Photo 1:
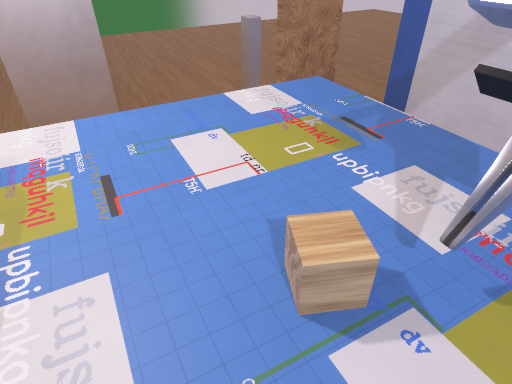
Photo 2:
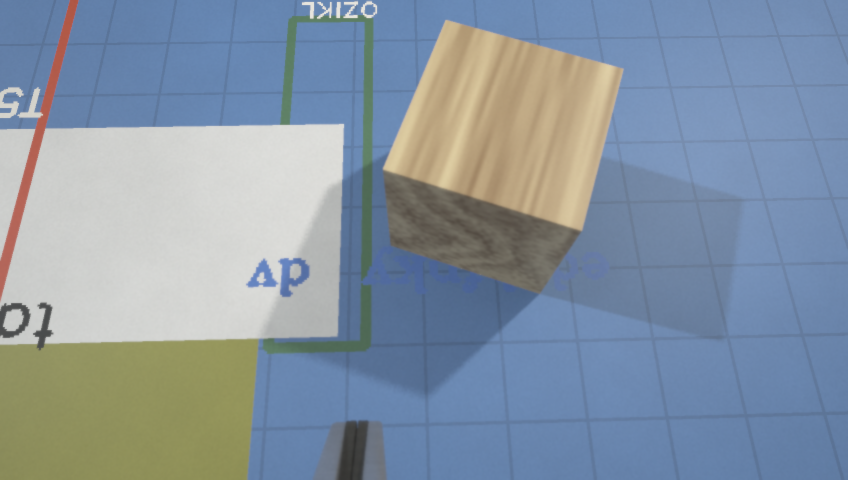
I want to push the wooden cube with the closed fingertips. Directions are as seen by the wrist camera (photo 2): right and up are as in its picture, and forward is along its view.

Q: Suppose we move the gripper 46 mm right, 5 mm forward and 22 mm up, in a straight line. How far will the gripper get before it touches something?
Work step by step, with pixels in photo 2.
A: Path of the gripper's tip: (358, 431) to (602, 307)
Height above the table: 31 mm to 36 mm
Nothing is in the way.
Answer: All the way
